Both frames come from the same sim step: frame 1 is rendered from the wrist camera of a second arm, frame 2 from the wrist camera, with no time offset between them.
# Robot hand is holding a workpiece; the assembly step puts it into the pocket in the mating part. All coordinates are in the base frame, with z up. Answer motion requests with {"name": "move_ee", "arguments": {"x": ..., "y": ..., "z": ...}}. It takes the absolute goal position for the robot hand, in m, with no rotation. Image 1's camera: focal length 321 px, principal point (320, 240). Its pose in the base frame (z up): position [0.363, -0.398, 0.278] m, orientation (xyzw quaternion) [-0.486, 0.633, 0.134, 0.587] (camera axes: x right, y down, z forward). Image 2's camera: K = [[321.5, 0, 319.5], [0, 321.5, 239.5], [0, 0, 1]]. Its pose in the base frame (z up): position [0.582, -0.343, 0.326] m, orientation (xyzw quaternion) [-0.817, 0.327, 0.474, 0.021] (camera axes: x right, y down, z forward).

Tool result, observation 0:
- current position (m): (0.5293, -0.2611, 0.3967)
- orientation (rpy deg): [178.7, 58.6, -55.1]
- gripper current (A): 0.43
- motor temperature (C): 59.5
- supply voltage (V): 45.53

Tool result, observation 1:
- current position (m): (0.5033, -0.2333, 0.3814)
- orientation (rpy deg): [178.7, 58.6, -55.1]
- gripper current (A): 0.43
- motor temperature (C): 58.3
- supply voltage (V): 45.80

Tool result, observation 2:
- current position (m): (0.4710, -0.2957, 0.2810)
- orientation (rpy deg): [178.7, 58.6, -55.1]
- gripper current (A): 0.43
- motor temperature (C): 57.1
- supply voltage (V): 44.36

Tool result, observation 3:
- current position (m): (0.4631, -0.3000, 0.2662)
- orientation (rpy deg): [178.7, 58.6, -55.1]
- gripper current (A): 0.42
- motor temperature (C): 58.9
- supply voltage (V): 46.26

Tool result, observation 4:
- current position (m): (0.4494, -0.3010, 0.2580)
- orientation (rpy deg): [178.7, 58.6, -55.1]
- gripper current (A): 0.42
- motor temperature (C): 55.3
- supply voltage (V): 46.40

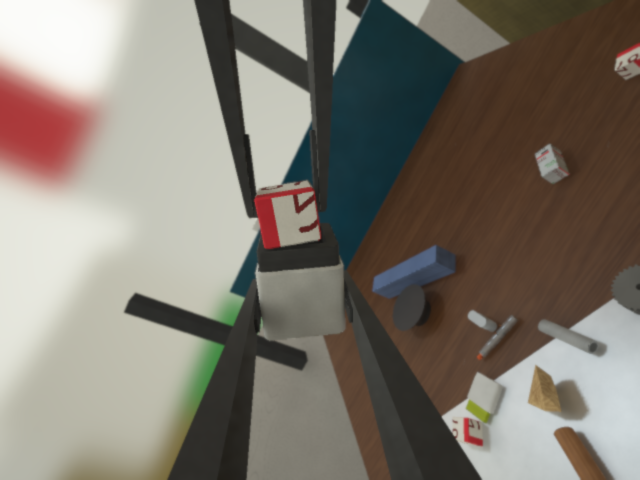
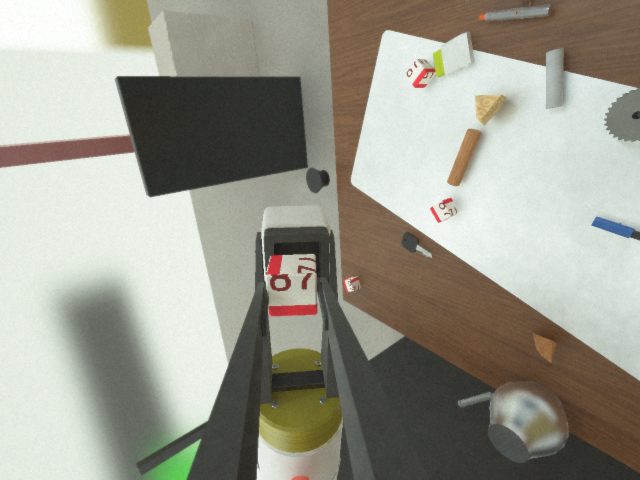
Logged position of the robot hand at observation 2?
(0.4710, -0.2957, 0.2810)
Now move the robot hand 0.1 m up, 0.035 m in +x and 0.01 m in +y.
{"name": "move_ee", "arguments": {"x": 0.4844, "y": -0.2910, "z": 0.3580}}
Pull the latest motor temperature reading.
55.3 C
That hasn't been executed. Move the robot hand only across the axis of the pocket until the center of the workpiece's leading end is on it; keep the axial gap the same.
{"name": "move_ee", "arguments": {"x": 0.4540, "y": -0.2990, "z": 0.2561}}
